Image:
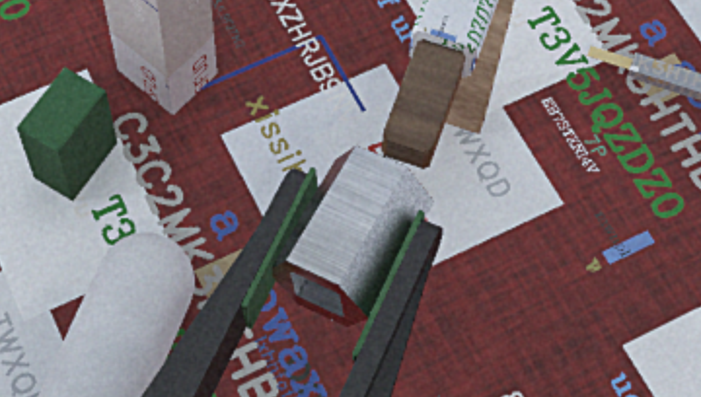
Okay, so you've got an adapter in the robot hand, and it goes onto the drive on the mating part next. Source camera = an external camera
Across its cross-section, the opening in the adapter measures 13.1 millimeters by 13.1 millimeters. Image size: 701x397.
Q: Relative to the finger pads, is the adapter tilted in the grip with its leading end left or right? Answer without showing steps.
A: Right
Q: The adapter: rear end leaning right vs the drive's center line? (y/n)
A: No
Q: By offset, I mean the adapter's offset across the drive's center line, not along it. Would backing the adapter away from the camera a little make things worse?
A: Yes
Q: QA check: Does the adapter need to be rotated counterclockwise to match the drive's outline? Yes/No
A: No
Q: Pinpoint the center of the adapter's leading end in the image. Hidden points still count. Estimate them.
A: (384, 179)
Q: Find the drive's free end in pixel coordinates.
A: (404, 154)
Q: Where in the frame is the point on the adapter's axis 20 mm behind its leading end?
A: (346, 245)
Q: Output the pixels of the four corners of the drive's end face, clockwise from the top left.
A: (385, 138), (427, 151), (423, 170), (382, 157)
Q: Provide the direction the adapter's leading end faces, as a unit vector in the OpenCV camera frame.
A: [0.50, -0.75, 0.44]
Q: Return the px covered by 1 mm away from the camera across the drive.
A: 1.8
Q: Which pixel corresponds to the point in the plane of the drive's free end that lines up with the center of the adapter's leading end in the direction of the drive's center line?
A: (392, 157)
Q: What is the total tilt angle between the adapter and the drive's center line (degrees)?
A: 9°
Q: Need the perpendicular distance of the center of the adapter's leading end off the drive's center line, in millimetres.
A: 4.8 mm
